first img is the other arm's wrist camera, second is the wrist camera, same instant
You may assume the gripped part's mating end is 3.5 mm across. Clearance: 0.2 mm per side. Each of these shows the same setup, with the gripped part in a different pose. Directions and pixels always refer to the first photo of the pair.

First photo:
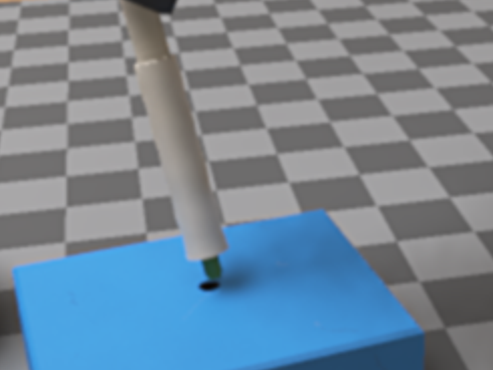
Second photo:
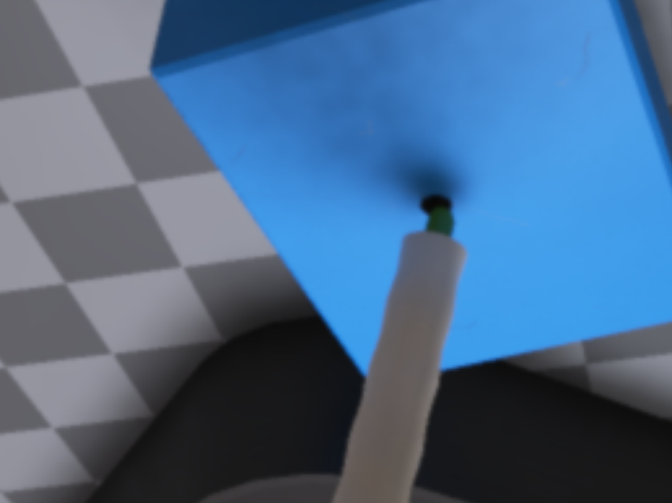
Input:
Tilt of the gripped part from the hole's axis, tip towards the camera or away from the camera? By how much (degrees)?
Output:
14 degrees towards

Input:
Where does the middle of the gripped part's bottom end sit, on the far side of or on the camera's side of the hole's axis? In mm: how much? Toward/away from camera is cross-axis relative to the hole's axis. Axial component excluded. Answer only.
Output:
1.1 mm to the camera's side

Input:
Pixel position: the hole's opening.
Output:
[209, 285]

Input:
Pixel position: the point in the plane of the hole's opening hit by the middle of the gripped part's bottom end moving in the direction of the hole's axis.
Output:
[215, 288]

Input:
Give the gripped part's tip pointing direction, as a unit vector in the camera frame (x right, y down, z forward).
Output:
[0.24, 0.95, 0.19]

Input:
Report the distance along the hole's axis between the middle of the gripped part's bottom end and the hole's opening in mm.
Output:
2.4 mm

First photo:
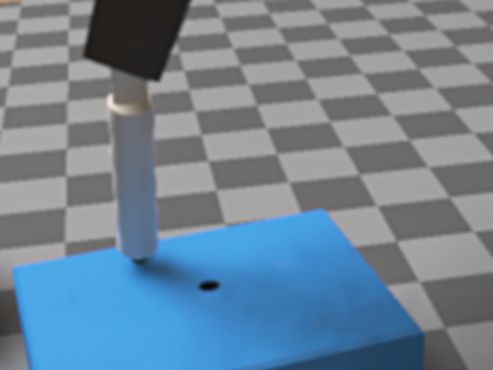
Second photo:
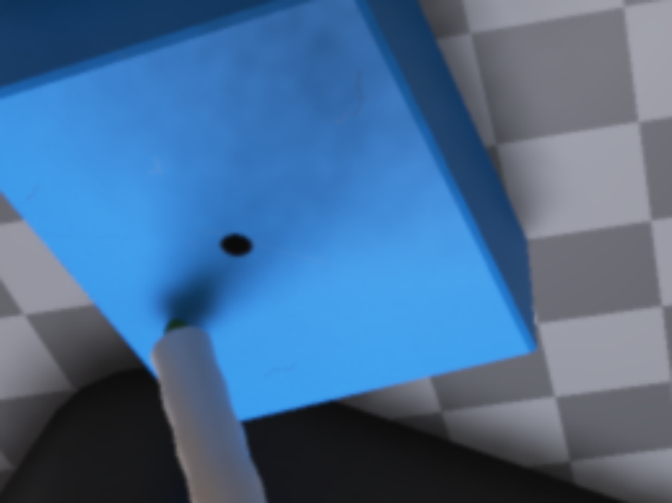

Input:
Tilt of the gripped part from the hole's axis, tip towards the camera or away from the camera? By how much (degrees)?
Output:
21 degrees away

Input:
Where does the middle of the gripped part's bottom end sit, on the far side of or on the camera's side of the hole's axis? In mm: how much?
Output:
12.4 mm to the far side

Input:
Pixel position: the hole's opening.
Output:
[209, 285]

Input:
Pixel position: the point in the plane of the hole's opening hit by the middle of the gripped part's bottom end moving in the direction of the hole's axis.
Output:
[139, 262]

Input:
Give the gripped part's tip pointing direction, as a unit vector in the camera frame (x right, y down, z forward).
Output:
[-0.09, 0.71, 0.70]

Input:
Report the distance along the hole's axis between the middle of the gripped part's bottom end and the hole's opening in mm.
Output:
0.6 mm

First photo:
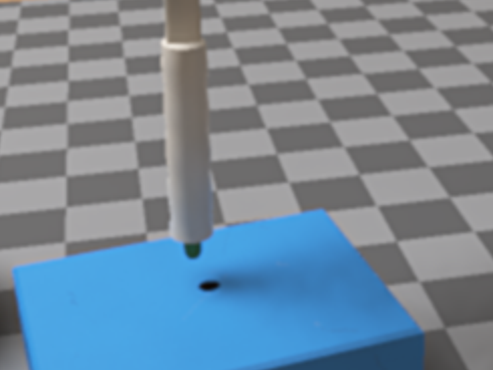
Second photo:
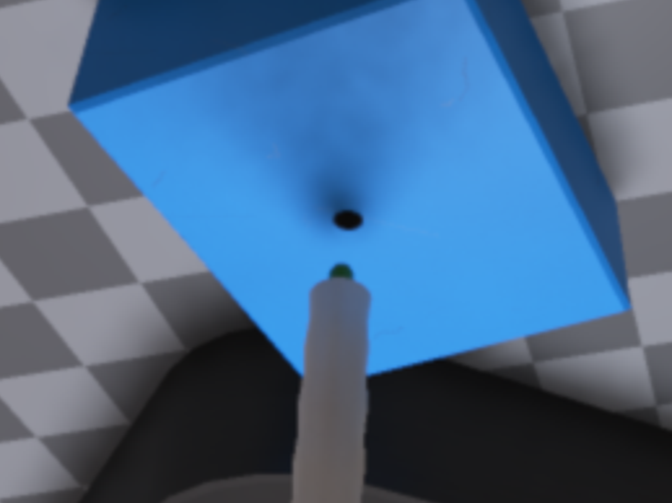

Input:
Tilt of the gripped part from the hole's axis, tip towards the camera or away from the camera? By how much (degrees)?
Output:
0 degrees

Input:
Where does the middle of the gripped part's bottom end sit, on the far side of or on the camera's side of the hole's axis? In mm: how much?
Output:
1.2 mm to the far side

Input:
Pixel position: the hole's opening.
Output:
[209, 285]

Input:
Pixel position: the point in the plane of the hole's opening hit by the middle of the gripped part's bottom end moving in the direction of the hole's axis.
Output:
[195, 283]

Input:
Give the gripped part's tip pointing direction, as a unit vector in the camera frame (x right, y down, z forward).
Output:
[-0.02, 0.91, 0.41]

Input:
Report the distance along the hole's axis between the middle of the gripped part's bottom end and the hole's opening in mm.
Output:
6.2 mm
